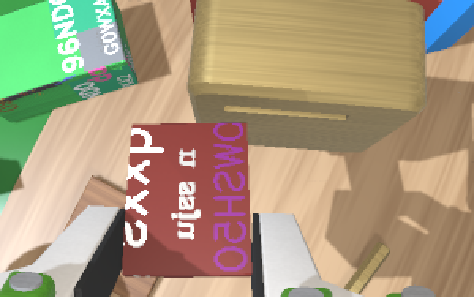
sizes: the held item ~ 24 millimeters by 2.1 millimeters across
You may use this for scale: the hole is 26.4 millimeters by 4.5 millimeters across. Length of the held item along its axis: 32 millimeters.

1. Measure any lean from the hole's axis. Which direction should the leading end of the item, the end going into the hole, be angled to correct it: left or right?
right
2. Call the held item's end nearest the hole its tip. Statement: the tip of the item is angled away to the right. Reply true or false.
false
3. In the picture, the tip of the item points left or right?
left
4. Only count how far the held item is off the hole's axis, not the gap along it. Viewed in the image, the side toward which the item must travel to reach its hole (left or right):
Right
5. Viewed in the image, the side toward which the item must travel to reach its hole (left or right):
Right
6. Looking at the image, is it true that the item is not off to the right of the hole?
Yes
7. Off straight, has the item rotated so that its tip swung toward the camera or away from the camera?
Away from the camera
